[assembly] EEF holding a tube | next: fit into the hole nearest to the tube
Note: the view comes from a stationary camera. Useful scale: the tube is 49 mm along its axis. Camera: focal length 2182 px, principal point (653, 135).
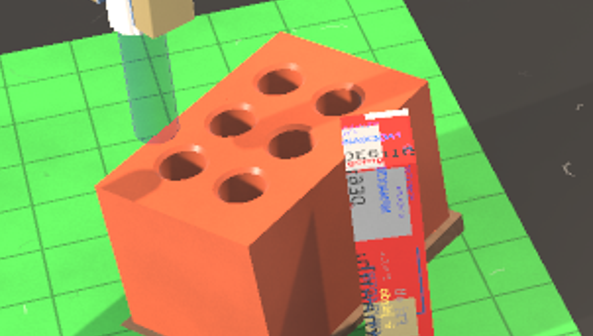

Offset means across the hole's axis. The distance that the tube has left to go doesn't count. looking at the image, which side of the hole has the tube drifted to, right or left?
left
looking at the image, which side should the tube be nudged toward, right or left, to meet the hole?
right
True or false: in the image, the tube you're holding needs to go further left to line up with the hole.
False
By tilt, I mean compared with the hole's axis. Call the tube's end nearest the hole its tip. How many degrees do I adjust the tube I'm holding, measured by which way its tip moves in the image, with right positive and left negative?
4°
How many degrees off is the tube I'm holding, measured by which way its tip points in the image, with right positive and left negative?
-4°
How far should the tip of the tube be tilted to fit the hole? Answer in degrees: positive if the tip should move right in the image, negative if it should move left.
+4°
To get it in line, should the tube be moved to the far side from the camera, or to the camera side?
To the far side from the camera, 1.3 mm.
